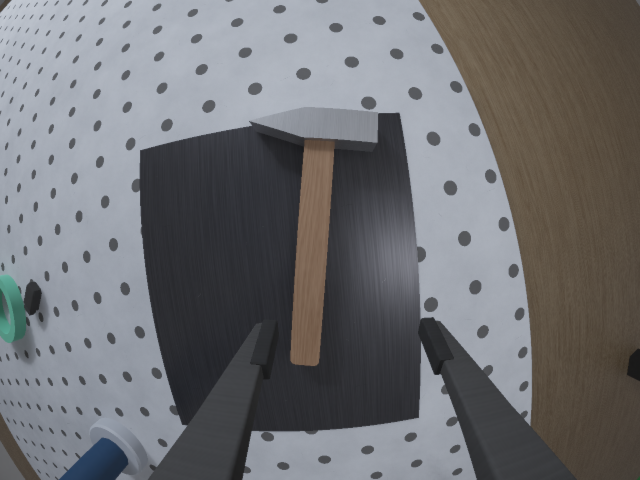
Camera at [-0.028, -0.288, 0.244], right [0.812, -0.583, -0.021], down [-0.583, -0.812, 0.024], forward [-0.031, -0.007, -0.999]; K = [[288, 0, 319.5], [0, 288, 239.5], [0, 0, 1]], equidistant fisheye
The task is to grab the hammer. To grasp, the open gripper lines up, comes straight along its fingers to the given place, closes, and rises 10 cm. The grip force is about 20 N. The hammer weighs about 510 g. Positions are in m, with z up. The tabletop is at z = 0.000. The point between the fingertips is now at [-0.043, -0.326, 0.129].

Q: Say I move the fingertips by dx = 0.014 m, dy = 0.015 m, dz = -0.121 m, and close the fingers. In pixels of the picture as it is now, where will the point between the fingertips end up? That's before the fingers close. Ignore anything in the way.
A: [341, 256]

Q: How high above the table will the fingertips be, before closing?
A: 0.008 m

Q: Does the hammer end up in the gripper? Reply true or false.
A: false

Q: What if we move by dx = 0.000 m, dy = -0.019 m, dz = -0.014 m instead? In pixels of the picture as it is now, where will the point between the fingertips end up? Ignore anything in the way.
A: [369, 347]

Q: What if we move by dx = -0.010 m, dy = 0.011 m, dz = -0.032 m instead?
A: [317, 304]

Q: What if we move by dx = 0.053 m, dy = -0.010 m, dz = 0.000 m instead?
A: [461, 272]

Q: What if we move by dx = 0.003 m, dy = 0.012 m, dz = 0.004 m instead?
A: [340, 304]

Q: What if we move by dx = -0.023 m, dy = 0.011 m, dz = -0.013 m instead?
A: [293, 327]

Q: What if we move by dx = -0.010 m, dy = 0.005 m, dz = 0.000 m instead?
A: [324, 332]

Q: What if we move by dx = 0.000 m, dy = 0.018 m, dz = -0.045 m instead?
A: [325, 278]

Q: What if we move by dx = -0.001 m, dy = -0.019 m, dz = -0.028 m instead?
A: [364, 338]
